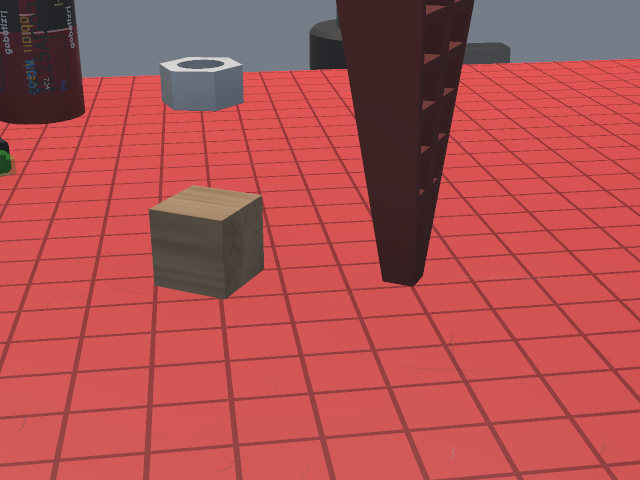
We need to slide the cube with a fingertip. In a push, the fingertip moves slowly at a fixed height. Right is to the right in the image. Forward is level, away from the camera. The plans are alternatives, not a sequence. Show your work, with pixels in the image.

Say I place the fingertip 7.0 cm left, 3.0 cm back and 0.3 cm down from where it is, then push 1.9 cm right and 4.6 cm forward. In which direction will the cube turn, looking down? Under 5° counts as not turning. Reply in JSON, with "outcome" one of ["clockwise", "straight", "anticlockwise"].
Center of mass: [208, 240]
Path: [135, 338] to [226, 265]
Looking along the push, its line passes 0.8 cm right of the center of mass.
Pushing on the right turns it counterclockwise.
Answer: {"outcome": "anticlockwise"}

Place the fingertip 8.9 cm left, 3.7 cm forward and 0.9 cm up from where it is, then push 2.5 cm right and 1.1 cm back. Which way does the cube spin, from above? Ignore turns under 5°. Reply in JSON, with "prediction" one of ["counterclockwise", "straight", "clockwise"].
Center of mass: [208, 240]
Path: [109, 207] to [184, 219]
The line of the push goes through the center of mass.
That leaves almost no lever to turn it.
Answer: {"prediction": "straight"}

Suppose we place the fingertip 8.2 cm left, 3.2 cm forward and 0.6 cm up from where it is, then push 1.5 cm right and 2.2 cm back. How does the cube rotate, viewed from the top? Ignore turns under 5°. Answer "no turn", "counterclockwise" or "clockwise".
Center of mass: [208, 240]
Path: [130, 219] to [166, 246]
Looking along the push, its line passes 1.5 cm right of the center of mass.
Pushing on the right turns it counterclockwise.
Answer: counterclockwise

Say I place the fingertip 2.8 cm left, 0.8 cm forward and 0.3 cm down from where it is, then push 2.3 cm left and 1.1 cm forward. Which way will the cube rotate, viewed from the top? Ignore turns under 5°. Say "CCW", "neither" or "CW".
Center of mass: [208, 240]
Path: [304, 278] to [229, 264]
The line of the push goes through the center of mass.
That leaves almost no lever to turn it.
Answer: neither

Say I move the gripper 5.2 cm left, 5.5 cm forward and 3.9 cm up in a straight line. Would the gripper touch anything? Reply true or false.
Path of the gripper's tip: [402, 278] to [228, 98]
Height above the table: 0.9 cm to 4.8 cm
Nothing is in the way.
Answer: false

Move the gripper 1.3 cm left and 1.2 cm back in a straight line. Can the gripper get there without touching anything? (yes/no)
Path of the gripper's tip: [402, 278] to [359, 296]
Height above the table: 0.9 cm to 0.9 cm
Nothing is in the way.
Answer: yes
